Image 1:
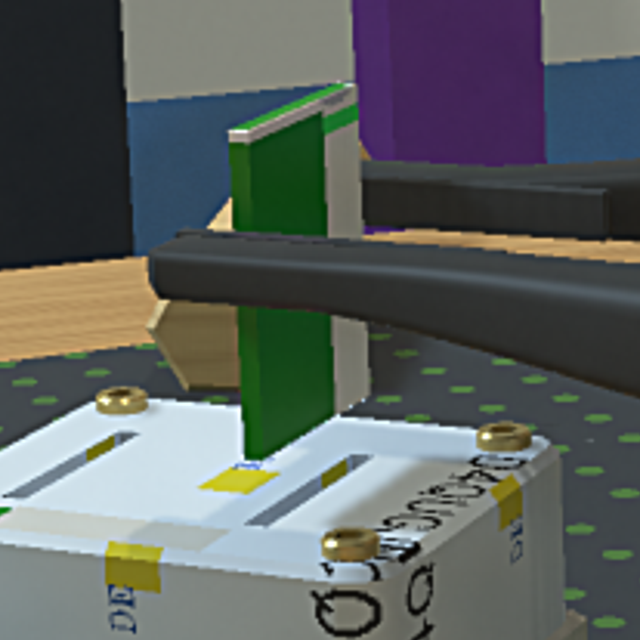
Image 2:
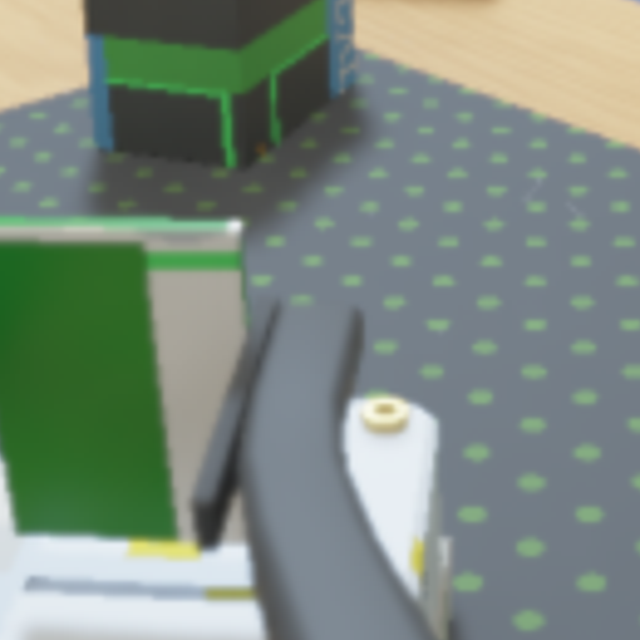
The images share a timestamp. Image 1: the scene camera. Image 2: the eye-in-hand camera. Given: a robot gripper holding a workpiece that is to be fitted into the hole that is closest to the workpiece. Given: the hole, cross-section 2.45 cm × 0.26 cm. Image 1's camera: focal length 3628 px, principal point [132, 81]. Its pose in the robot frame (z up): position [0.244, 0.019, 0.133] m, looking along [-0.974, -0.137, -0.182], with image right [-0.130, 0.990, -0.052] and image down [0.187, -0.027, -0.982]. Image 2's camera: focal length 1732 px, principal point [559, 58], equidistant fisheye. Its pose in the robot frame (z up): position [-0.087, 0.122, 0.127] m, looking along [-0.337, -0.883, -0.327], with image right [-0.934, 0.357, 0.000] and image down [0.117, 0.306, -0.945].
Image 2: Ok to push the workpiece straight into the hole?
Yes. It's lined up and straight, so guide it straight in.
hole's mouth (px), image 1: [311, 489]
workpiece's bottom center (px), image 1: [308, 427]
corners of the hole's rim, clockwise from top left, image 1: [243, 524], [352, 453], [375, 456], [267, 526]
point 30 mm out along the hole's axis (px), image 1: [297, 189]
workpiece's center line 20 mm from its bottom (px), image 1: [299, 227]
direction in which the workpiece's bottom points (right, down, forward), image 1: [0.05, 0.98, 0.18]
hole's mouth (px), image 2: [148, 590]
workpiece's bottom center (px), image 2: [140, 537]
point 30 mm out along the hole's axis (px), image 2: [110, 310]
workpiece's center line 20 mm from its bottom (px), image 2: [115, 348]
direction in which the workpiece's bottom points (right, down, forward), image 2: [0.00, 0.94, 0.33]
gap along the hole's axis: 6 mm
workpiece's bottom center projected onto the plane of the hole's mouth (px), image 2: [148, 590]
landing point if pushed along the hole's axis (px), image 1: [311, 489]
